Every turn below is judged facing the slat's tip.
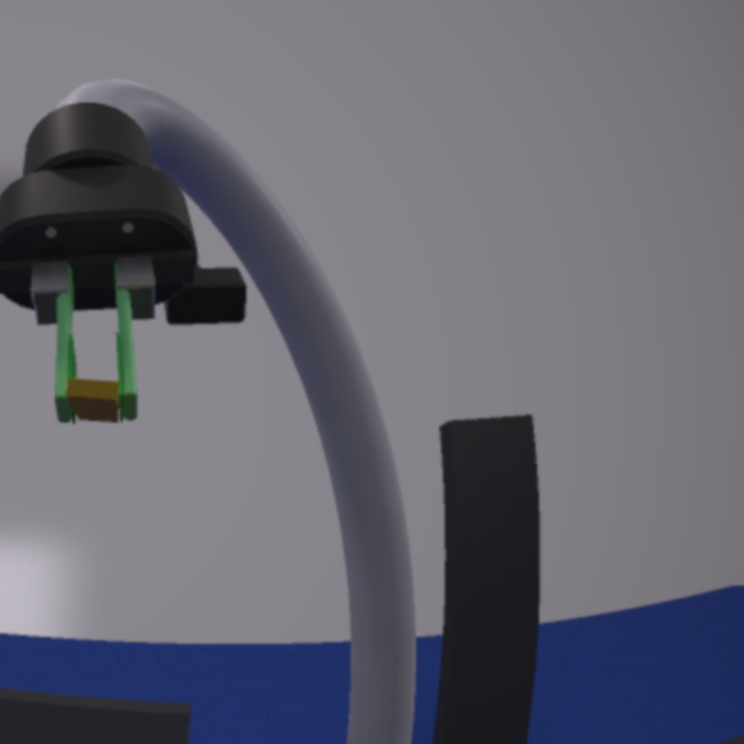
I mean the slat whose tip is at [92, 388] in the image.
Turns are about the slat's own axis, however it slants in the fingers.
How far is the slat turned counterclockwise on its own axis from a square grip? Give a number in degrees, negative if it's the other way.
-7
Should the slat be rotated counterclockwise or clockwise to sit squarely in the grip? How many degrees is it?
7° counterclockwise
